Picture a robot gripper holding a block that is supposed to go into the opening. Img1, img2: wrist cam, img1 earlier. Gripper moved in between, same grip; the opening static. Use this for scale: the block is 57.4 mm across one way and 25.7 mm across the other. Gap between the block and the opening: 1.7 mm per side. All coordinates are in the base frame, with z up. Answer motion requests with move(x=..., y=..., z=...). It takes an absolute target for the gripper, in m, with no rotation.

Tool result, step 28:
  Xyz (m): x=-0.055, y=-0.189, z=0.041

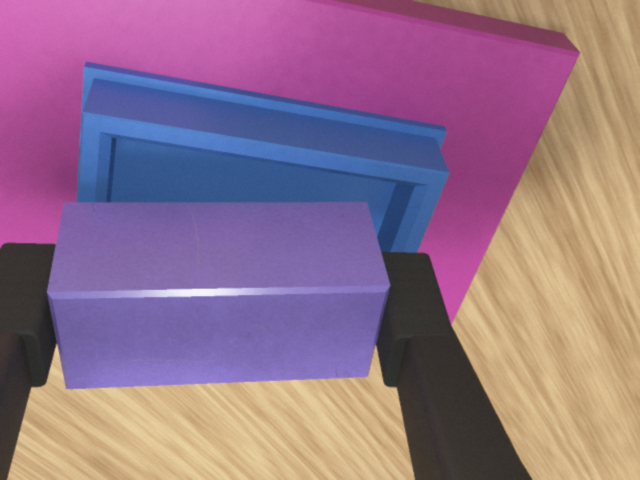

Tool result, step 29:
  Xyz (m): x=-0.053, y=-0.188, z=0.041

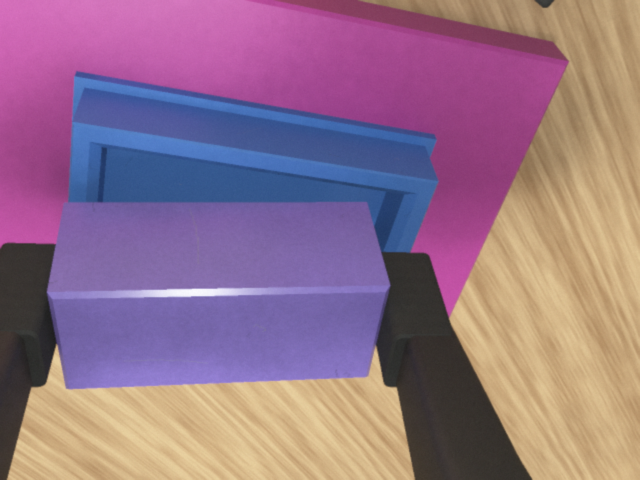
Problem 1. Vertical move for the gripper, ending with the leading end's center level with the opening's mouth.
move(x=-0.053, y=-0.188, z=0.037)
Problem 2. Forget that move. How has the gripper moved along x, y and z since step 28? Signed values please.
x=0.002, y=0.001, z=0.000
